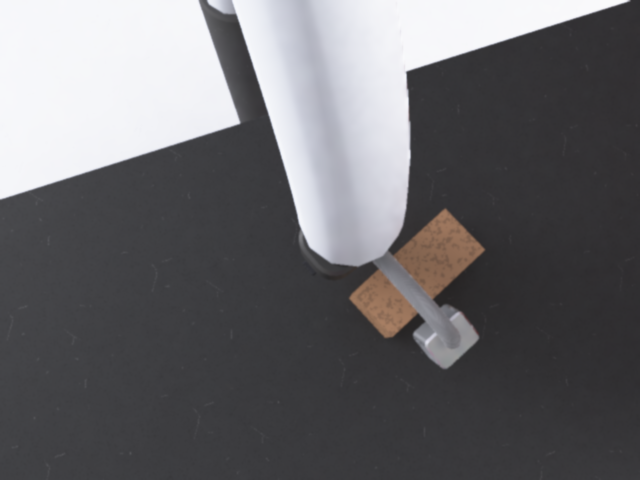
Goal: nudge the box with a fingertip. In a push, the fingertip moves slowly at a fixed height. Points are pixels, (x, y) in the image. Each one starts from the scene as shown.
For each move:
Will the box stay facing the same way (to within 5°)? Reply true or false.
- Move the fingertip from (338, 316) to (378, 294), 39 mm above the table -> true
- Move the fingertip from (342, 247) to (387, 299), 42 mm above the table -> false
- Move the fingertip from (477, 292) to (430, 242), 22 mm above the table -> false
